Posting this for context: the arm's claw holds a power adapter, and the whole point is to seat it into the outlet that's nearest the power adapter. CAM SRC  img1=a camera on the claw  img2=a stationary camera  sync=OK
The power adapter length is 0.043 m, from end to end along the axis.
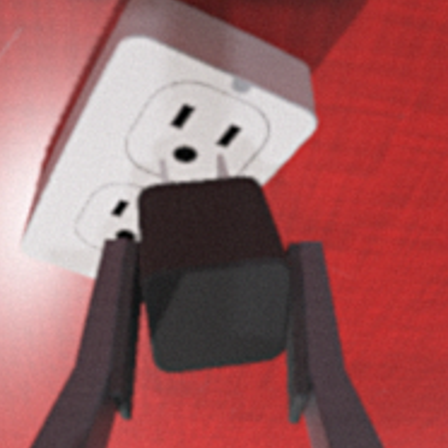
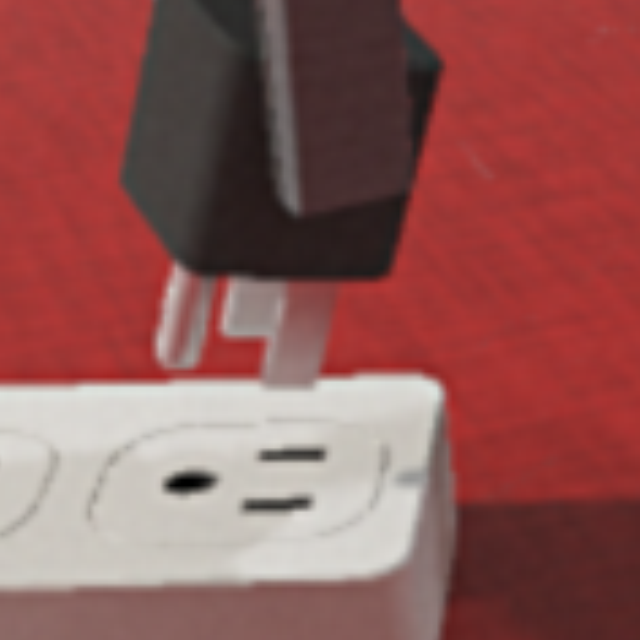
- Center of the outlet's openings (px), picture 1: (196, 139)
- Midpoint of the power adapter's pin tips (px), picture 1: (192, 186)
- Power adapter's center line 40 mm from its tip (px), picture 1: (217, 309)
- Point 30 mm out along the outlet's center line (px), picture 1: (189, 237)
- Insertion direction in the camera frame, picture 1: [0.00, -0.80, 0.60]
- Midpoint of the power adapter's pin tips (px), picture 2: (225, 360)
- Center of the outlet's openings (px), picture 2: (240, 480)
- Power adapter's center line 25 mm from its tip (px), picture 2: (269, 164)
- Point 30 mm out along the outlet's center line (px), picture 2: (210, 243)
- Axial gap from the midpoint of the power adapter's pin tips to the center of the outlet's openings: 15 mm
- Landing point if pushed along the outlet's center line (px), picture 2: (240, 480)
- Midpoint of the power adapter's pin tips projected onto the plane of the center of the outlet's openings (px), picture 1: (195, 139)
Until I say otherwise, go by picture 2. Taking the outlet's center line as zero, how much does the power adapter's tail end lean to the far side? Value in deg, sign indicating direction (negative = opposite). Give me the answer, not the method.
-5
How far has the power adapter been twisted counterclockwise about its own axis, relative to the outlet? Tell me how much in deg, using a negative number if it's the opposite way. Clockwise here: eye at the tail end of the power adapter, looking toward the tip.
29
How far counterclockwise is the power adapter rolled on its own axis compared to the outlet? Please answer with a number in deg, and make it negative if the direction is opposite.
29
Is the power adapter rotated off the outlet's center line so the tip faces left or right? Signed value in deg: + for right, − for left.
-17
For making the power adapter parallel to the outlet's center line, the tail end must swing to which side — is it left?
Yes
